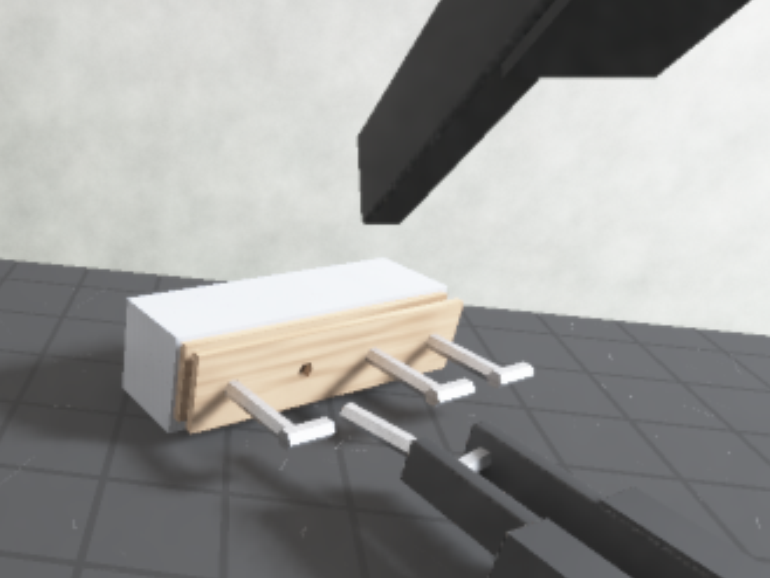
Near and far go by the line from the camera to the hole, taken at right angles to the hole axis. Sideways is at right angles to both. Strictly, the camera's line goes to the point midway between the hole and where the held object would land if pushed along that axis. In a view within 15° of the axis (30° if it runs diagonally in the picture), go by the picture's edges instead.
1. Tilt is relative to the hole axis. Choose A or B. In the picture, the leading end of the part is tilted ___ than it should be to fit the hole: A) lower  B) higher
A
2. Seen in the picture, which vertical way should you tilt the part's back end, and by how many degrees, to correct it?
Down, 5°
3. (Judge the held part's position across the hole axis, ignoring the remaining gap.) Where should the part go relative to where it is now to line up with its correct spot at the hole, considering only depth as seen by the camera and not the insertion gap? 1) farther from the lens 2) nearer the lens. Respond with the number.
1
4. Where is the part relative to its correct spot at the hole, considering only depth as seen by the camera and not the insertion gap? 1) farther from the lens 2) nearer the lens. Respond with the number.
2
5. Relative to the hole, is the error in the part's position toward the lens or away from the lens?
Toward the lens
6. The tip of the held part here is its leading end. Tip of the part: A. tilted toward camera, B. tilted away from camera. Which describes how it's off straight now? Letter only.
A
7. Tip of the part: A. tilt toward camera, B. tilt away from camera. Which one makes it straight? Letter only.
B
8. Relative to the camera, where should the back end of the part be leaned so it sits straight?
Toward the camera
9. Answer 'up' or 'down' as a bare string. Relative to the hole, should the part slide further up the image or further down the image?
up
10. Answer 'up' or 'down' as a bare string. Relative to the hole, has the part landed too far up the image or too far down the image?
down
